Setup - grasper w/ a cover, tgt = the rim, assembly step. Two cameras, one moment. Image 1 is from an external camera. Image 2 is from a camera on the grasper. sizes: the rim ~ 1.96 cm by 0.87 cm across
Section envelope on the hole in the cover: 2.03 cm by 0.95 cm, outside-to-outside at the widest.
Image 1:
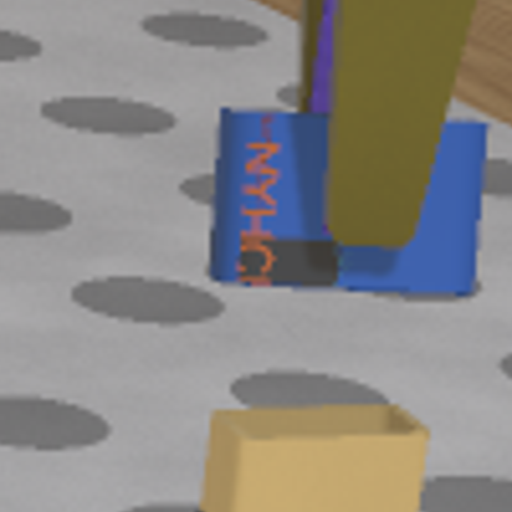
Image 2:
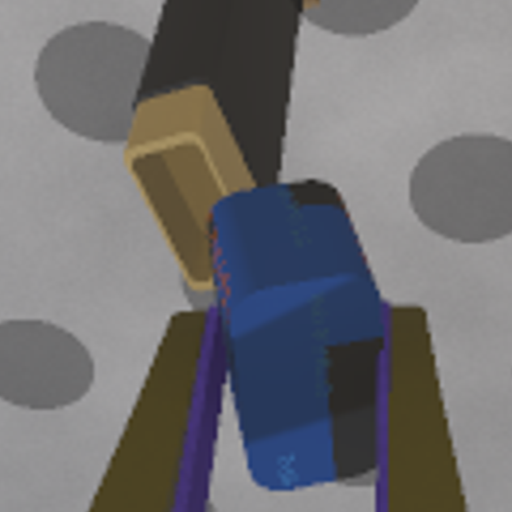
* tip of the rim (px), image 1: [320, 421]
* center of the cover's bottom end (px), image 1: [339, 287]
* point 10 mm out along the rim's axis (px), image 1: [334, 319]
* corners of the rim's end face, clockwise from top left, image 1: [207, 409], [396, 403], [434, 432], [243, 440]
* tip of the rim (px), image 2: [194, 214]
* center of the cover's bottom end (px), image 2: [282, 285]
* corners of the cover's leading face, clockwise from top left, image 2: [201, 195], [341, 172], [354, 365], [228, 389]
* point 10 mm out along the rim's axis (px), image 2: [182, 272]
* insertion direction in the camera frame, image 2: [0.01, -0.58, 0.82]
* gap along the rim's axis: 10.2 mm
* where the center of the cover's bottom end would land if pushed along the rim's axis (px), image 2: [289, 226]
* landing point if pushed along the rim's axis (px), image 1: [325, 389]
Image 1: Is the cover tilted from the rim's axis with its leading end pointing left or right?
right
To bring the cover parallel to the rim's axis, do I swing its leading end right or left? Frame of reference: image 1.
left
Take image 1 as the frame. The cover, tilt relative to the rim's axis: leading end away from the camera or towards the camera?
towards
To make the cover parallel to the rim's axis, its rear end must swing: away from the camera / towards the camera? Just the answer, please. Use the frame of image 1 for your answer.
towards
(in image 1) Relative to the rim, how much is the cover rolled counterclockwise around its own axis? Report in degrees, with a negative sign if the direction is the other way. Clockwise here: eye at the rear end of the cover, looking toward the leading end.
-16
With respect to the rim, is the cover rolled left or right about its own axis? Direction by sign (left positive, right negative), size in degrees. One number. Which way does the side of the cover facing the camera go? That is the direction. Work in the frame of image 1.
16
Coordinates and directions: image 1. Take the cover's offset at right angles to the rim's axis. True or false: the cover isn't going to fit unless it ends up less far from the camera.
True
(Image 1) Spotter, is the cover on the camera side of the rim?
No
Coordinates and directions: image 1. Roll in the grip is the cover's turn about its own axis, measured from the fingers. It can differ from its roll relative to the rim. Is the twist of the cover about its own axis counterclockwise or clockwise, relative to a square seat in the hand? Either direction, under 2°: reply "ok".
ok
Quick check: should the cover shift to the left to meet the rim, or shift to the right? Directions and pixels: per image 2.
It should shift to the left.
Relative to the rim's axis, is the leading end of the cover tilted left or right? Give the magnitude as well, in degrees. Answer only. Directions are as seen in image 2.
left, 14°
